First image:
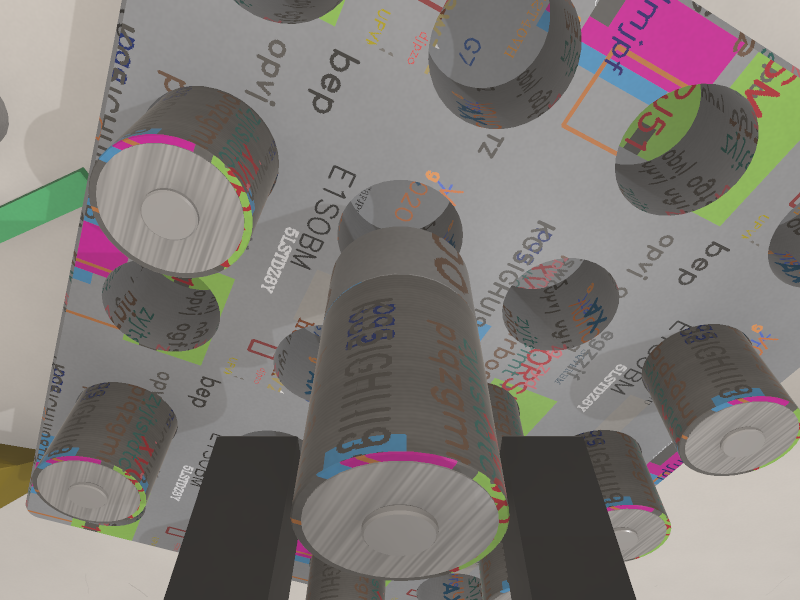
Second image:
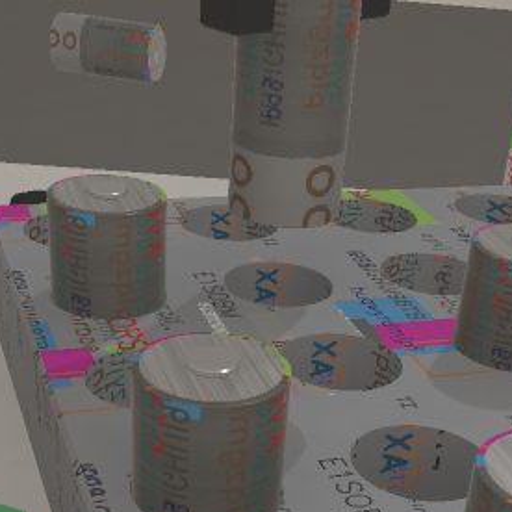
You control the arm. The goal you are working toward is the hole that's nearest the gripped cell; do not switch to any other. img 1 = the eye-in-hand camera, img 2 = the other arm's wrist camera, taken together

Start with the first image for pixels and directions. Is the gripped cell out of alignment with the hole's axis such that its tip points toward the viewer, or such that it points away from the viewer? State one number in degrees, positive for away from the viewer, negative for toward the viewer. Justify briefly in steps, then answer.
If it were straight, the gripped cell would be seen about 35° from end-on
It's seen about 35° from end-on
Its tail end leans 35 - 35 = 0°
Final answer: 0
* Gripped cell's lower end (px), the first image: (399, 286)
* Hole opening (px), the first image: (400, 238)
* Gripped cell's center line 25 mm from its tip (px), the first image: (399, 378)
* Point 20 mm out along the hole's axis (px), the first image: (399, 292)
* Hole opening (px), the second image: (278, 283)
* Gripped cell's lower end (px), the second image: (283, 209)
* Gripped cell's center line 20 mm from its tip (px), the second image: (290, 119)
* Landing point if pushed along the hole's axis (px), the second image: (278, 283)
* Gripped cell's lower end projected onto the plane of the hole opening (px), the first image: (400, 237)
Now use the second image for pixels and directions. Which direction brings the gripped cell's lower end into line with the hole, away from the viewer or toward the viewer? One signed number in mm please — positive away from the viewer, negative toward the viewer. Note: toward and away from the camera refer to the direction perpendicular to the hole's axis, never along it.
-0.1
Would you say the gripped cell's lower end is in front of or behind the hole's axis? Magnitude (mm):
0.1 mm behind
